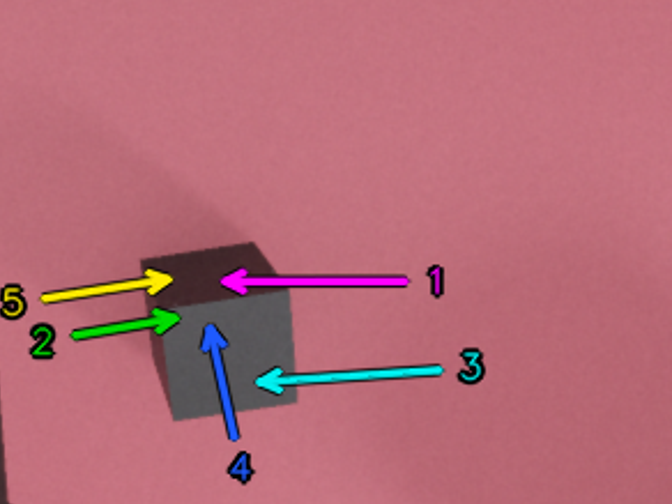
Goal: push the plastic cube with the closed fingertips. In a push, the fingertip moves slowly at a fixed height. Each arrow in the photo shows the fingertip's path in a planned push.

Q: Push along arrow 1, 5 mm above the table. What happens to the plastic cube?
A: It slides, and turns counterclockwise by about 15° (seen from above).

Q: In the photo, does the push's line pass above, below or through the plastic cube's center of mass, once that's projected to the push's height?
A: Above it

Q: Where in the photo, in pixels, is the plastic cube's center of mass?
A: (215, 327)

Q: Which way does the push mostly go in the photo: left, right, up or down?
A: left

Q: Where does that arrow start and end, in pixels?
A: From (404, 281) to (225, 281)
